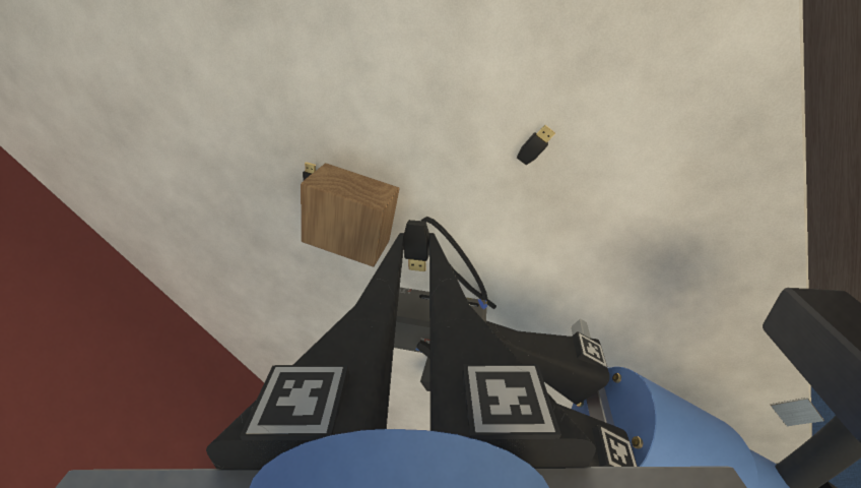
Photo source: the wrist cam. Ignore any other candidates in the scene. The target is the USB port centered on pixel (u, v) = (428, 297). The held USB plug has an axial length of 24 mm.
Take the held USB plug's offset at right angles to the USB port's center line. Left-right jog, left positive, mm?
-5.6 mm
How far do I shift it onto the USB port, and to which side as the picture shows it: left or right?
5.6 mm to the right
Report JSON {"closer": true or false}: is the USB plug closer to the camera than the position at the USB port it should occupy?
{"closer": false}
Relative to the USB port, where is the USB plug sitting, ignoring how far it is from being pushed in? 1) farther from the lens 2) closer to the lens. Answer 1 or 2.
1
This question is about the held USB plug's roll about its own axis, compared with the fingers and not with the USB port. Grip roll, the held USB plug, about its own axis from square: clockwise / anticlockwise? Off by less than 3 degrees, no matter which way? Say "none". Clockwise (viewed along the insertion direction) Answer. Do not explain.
clockwise
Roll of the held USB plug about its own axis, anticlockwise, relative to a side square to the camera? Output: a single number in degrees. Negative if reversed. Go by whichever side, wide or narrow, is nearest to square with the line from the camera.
-14
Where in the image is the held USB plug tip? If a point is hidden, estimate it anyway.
(417, 269)
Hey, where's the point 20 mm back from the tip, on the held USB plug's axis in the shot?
(416, 231)
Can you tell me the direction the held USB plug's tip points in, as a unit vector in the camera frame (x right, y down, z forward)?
[0.00, 0.85, 0.53]
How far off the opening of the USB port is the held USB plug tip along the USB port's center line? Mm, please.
12.1 mm
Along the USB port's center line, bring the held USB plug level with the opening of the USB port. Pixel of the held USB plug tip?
(416, 290)
